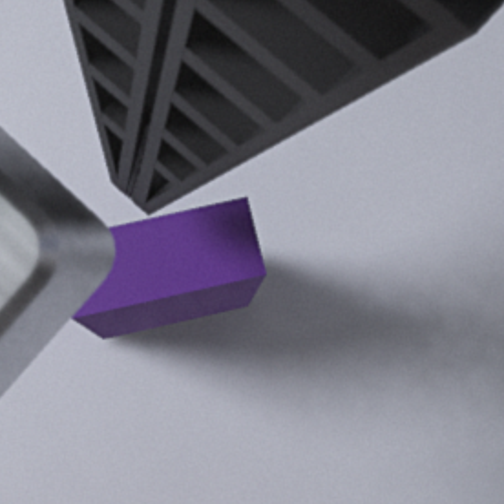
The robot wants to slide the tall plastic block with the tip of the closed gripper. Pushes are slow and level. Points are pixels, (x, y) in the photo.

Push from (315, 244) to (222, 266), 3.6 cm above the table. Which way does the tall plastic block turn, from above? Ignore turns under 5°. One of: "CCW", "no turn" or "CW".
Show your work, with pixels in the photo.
In the photo, it goes mostly left.
The center of mass is at (165, 277).
The push's line passes through the center of mass.
Pushing left, through the center of mass, slides it with almost no turn.
Answer: no turn
